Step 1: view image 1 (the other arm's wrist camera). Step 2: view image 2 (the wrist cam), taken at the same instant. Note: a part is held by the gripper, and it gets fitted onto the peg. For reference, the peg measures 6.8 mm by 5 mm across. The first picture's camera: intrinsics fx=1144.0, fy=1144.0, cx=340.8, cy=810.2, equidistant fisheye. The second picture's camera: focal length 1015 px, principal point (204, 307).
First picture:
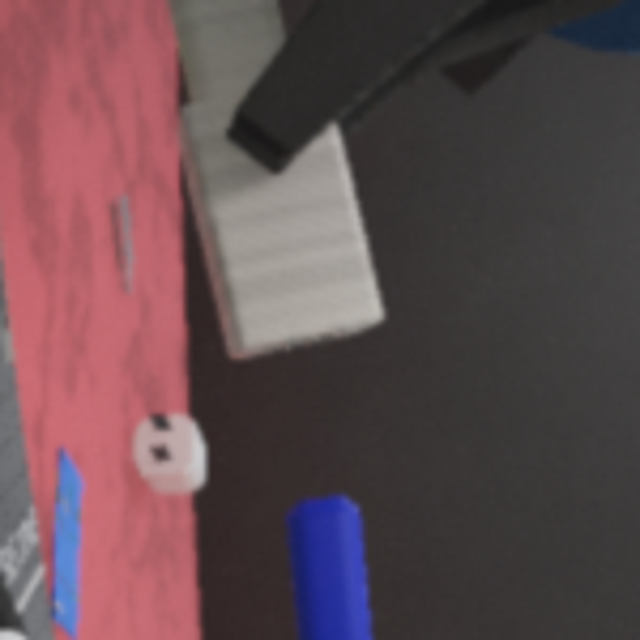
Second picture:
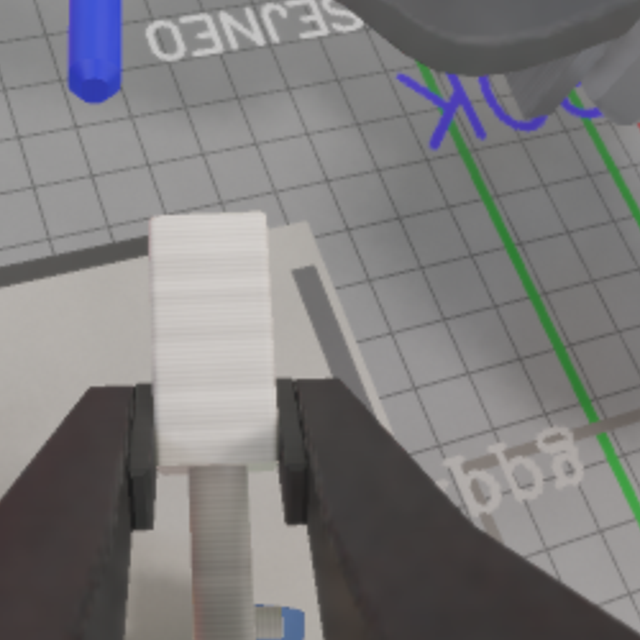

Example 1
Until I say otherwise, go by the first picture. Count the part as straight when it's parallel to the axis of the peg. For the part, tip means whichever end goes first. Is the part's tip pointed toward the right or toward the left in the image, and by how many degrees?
Toward the right, 7.5°
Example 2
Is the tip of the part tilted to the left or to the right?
The tip is tilted to the right.
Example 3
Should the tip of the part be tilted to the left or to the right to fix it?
The tip should be tilted to the left.
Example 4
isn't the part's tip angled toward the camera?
no
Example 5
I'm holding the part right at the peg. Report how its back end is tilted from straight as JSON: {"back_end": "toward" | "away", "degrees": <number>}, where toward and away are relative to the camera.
{"back_end": "toward", "degrees": 1.7}
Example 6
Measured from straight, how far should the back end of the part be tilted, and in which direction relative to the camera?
1.7°, away from the camera
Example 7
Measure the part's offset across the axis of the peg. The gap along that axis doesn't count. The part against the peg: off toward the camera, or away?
toward the camera
